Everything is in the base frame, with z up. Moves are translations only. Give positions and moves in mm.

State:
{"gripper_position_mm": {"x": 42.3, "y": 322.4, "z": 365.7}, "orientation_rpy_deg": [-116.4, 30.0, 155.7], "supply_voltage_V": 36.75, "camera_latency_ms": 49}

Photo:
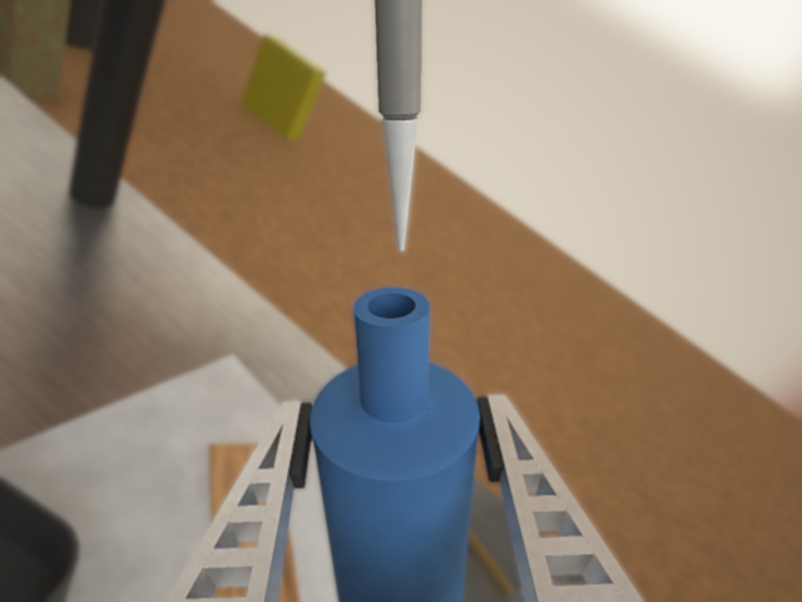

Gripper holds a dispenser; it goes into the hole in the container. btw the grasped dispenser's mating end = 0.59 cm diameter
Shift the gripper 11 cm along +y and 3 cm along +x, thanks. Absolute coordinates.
{"x": 72.3, "y": 432.4, "z": 365.7}
